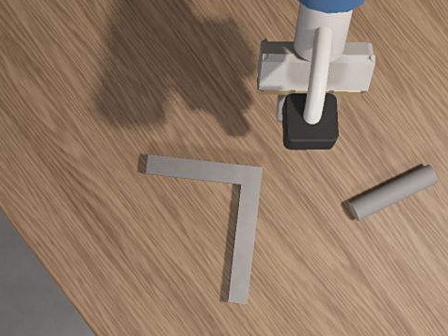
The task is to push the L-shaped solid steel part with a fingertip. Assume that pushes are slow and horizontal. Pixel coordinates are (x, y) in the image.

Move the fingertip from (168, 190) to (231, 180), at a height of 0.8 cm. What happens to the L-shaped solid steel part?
It slides, and turns clockwise by about 15° (seen from above).
